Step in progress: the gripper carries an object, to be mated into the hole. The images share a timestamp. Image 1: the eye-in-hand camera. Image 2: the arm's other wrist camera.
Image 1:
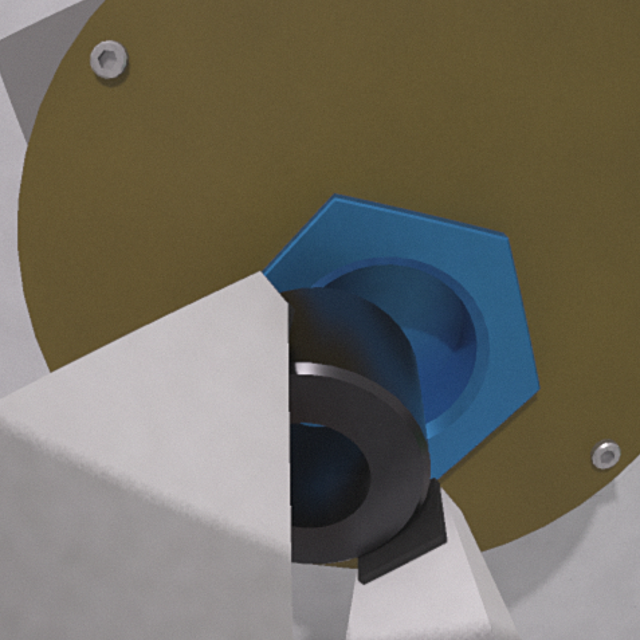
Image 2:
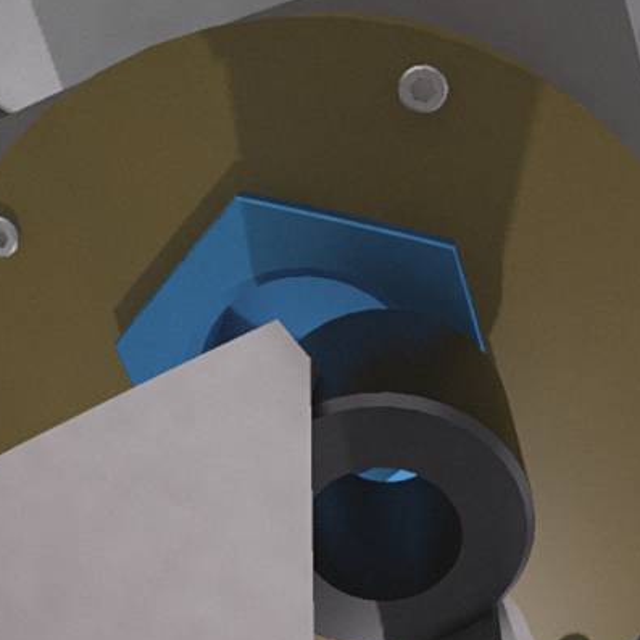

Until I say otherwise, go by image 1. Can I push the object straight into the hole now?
No. Tilt the object's tail end 3 degrees to the right, pivoting on its leading end. Shift the object 12.2 mm to the right and 1.2 mm further from the camera. Then guide it straight in.
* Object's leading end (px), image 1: (317, 382)
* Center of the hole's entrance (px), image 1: (385, 358)
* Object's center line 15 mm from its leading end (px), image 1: (311, 430)
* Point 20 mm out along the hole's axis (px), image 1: (395, 413)
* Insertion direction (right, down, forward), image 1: [-0.01, -0.43, 0.91]
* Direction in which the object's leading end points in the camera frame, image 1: [0.04, -0.46, 0.89]
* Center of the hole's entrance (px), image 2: (308, 390)
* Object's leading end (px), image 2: (386, 425)
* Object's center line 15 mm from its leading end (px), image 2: (384, 481)
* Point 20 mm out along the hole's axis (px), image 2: (284, 460)
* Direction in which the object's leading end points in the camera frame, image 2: [0.04, -0.46, 0.89]
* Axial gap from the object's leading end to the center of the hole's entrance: 9.5 mm
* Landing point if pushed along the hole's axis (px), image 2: (390, 394)
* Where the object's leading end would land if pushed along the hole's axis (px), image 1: (317, 358)
